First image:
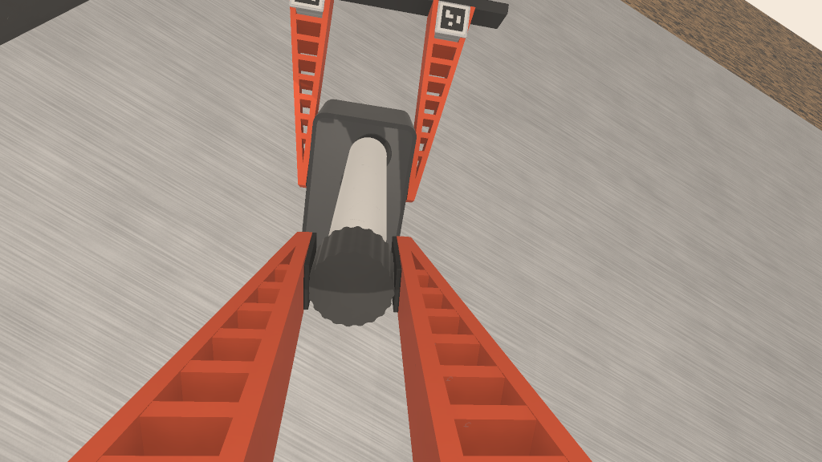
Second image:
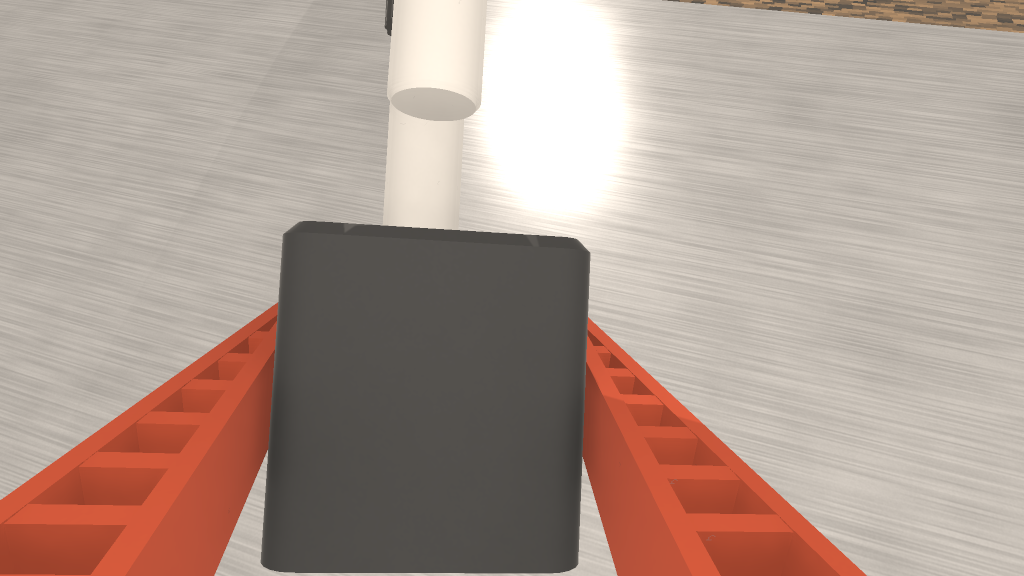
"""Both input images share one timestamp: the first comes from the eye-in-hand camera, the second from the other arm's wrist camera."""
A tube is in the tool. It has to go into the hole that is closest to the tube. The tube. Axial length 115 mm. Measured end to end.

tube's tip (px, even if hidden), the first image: (367, 155)
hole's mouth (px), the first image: (371, 153)
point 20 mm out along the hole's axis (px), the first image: (371, 163)
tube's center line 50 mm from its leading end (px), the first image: (363, 194)
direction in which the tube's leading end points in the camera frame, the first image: [-0.04, -0.41, 0.91]
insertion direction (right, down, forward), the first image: [-0.06, -0.36, 0.93]
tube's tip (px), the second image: (433, 105)
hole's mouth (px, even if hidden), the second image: (415, 238)
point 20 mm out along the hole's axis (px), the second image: (421, 128)
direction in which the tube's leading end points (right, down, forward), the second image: [-0.05, 0.99, -0.12]
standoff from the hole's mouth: 23.0 mm
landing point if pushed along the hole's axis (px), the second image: (426, 236)
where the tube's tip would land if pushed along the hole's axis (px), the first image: (368, 144)

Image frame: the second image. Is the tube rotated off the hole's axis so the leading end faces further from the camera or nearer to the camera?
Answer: nearer

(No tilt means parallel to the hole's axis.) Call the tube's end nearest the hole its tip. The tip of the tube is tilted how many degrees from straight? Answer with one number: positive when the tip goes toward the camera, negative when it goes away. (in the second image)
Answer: +3°

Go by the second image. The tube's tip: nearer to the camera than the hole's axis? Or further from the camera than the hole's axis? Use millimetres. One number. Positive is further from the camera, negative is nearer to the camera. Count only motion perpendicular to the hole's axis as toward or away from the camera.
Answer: -4.1

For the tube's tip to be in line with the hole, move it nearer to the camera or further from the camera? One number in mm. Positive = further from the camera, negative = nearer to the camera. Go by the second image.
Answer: 4.1

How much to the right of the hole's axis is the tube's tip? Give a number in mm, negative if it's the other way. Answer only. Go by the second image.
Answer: 1.9

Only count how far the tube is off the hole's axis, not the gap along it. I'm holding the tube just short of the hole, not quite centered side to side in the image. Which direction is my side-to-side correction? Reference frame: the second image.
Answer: Leftward.
